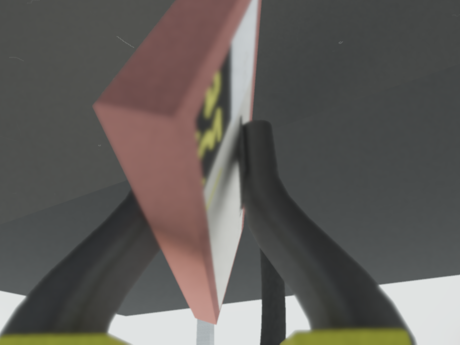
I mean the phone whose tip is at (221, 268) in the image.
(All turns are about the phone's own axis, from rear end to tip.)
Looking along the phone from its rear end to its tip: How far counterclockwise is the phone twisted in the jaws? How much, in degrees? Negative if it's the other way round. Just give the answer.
-17
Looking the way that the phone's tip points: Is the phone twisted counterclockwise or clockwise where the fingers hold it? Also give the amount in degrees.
17° clockwise
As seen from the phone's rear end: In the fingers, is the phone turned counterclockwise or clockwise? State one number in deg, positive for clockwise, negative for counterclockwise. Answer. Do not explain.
17
